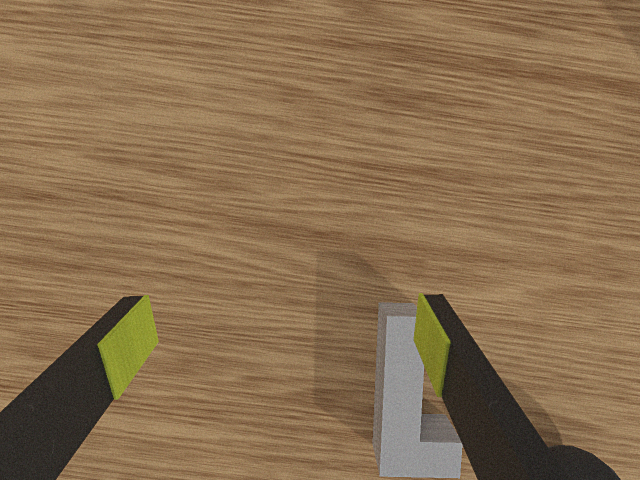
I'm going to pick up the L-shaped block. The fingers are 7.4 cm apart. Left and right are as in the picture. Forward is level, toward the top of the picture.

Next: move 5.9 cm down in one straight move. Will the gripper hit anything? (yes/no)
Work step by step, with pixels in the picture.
Path of the gripper's tip: [284, 317] to [298, 274]
Height above the table: 9.0 cm to 3.1 cm
Nothing is in the way.
Answer: no
